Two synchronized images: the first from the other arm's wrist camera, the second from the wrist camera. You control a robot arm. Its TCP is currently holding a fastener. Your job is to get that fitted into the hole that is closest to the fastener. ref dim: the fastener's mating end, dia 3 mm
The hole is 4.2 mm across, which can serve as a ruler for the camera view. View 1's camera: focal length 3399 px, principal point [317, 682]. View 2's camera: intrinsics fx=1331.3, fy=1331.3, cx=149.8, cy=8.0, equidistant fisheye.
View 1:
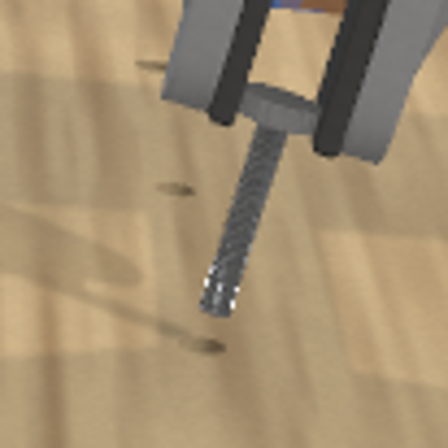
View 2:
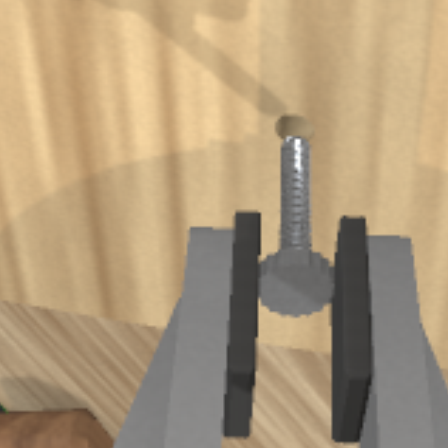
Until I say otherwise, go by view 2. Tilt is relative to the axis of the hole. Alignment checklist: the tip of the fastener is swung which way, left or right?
left
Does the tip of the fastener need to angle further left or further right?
Further right
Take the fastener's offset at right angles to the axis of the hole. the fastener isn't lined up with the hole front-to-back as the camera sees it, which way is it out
forward, toward the camera
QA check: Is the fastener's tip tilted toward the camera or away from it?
The tip is tilted 5° away from the camera.
